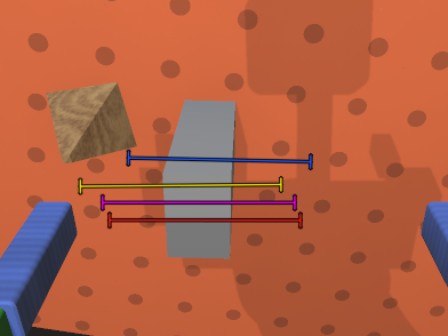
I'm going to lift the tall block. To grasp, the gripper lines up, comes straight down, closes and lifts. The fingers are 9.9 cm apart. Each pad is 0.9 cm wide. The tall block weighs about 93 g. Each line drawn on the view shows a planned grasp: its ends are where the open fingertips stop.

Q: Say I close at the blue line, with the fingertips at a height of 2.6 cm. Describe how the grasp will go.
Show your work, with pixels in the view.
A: Open fingertips: [128, 157] and [310, 161]
Way in: clear.
The fingers overlap it by 5.1 cm from their tips.
Width at the pads: 2.9 cm
Once gripped, the pads press on it head-on.
Weight: about 93 g
Center of mass: [205, 171], 0.1 cm horizontally from the middle of where it's gripped
The pads can hold that.
Answer: It's held firmly, and lifts cleanly.
